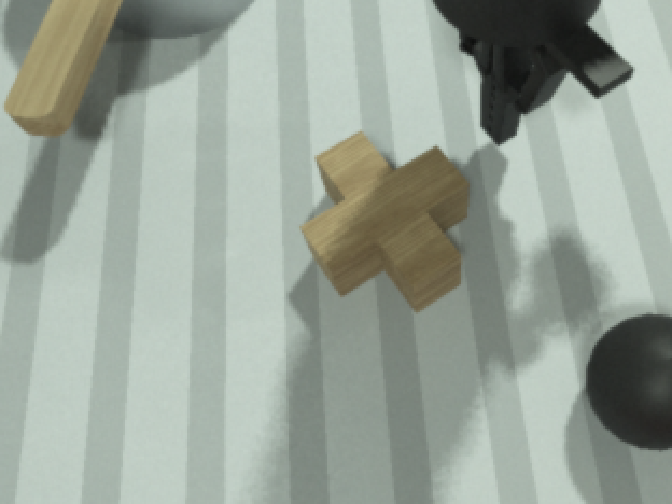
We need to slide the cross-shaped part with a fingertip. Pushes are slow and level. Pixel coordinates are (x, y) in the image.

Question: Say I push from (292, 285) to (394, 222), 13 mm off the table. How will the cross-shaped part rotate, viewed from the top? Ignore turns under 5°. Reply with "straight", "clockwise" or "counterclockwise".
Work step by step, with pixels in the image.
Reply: In the image, it goes mostly right.
The center of mass is at (388, 221). Projected to the push's height, it's at (389, 225).
The push's line passes through the center of mass.
Pushing right, through the center of mass, slides it with almost no turn.
Answer: straight
